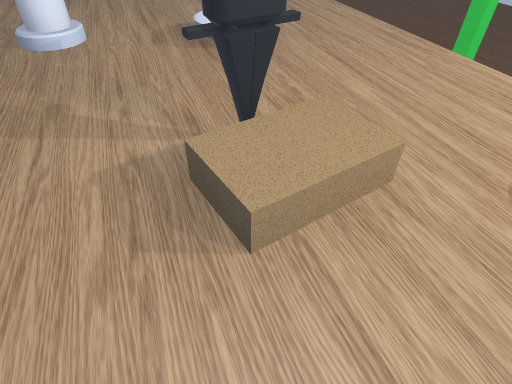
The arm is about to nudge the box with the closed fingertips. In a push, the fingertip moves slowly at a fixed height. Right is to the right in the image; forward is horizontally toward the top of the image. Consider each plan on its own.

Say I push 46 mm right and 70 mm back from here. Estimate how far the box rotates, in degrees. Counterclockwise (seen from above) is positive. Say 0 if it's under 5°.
0

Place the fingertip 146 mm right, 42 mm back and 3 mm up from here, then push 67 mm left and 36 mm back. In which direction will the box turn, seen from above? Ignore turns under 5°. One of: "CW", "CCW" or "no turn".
CW

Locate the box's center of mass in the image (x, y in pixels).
(293, 161)

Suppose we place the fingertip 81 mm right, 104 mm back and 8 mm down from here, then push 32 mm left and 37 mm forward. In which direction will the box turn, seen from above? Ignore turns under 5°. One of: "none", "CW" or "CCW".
none

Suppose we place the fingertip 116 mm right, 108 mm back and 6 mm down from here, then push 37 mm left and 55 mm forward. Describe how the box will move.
It slides, and turns counterclockwise by about 15° (seen from above).

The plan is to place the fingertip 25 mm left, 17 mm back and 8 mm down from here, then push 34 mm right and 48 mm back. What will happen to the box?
It slides, and turns counterclockwise by about 20° (seen from above).

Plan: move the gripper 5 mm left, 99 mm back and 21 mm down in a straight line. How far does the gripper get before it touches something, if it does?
About 22 mm

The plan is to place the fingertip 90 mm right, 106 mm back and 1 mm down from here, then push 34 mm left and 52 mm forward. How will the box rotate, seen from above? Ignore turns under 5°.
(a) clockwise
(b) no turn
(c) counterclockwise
c

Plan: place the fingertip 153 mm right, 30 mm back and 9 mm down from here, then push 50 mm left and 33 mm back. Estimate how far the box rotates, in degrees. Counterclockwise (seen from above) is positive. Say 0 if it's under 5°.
-8

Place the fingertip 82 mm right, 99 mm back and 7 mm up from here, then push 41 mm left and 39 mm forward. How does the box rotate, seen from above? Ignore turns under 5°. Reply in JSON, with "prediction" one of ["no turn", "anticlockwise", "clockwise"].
{"prediction": "no turn"}
